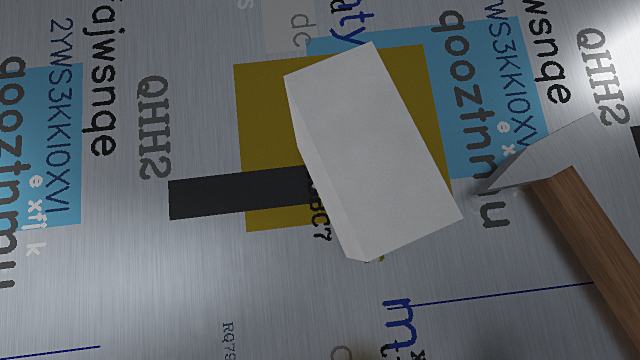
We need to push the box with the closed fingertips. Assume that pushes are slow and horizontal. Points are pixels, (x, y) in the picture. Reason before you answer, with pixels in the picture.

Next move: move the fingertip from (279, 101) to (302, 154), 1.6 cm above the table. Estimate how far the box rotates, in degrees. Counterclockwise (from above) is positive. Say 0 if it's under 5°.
Center of mass: (356, 172)
Looking along the push, its line passes 2.0 cm right of the center of mass.
Pushing on the right turns it counterclockwise.
Answer: 12
